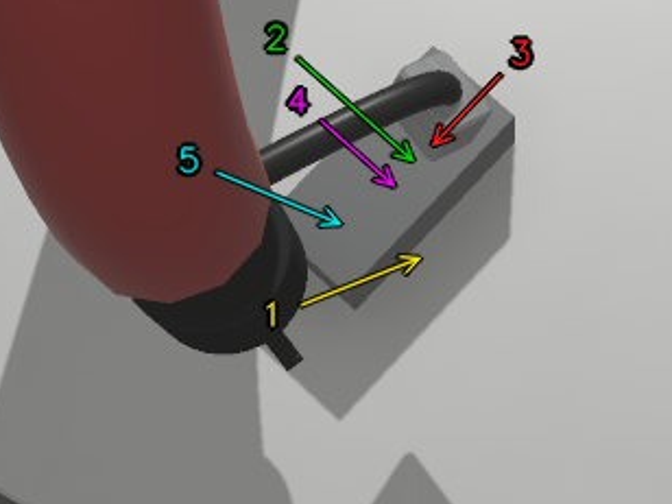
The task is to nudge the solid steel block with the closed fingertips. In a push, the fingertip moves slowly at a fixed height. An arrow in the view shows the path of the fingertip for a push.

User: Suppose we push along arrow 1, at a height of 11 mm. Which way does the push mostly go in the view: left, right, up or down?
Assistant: right

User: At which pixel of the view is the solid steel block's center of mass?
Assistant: (393, 179)

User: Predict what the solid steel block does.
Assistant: It slides, and turns counterclockwise by about 15° (seen from above).
